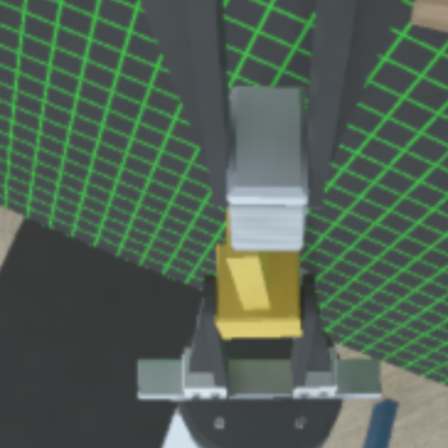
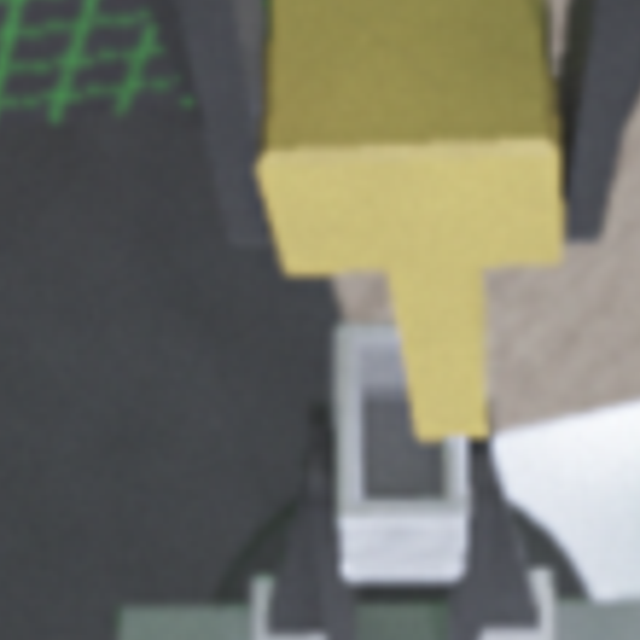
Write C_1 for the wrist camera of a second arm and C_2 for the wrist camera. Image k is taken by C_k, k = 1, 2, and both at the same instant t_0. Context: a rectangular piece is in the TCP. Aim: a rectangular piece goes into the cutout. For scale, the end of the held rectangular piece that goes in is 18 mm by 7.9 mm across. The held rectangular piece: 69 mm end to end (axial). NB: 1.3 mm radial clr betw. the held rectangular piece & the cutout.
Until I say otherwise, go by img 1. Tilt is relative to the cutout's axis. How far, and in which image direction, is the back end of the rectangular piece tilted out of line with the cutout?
4° to the right

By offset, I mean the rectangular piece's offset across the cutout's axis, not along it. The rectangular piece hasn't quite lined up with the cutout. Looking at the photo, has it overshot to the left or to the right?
It has overshot to the left.

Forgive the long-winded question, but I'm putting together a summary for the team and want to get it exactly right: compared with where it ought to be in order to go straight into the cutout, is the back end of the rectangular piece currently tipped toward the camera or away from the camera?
Away
